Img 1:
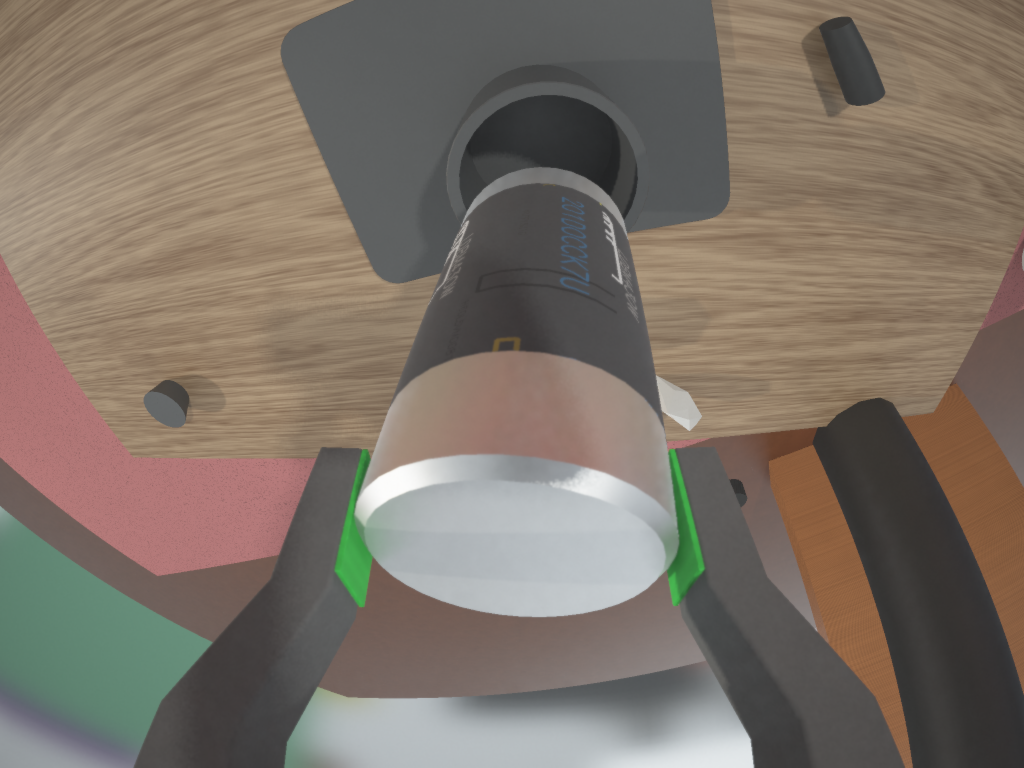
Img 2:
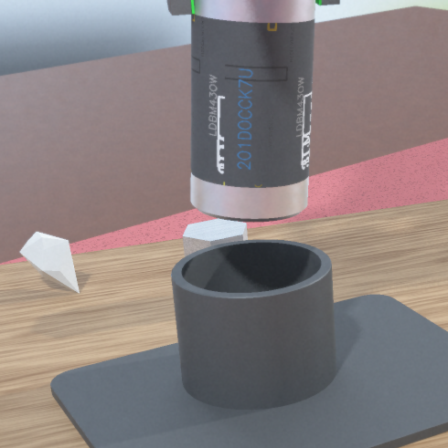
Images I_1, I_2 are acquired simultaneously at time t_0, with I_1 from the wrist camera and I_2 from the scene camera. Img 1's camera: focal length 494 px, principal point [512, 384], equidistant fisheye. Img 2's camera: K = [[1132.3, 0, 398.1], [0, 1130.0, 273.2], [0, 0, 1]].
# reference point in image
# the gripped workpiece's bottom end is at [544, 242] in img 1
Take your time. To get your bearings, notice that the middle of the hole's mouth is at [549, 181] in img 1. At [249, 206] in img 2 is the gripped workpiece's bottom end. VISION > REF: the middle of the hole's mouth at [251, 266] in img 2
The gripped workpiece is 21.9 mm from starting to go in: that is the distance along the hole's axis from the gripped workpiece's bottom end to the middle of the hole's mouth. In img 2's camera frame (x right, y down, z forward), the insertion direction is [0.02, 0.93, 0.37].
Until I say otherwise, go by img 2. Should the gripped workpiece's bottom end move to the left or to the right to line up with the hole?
Left
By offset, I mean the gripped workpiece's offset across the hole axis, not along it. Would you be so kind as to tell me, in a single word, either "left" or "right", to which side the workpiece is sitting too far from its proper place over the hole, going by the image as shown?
right
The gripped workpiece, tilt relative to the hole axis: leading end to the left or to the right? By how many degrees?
5 deg left
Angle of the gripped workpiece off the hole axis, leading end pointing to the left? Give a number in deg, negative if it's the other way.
5
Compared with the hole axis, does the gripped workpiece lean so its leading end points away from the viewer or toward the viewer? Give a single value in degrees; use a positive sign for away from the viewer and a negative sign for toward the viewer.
-1
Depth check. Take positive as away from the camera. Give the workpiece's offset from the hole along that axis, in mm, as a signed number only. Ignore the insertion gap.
+11
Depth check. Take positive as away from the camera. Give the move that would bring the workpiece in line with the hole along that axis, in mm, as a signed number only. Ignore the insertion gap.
-11
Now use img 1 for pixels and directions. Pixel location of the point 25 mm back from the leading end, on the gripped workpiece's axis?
[540, 289]
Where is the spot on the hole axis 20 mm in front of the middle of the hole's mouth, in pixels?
[554, 205]
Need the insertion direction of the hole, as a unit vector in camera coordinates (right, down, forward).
[0.00, -0.68, 0.73]
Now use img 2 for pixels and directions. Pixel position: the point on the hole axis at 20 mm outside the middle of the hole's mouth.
[248, 219]
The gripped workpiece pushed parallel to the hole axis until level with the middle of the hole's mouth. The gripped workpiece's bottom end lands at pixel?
[253, 256]
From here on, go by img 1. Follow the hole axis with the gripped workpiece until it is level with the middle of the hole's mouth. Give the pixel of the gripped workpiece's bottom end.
[540, 212]
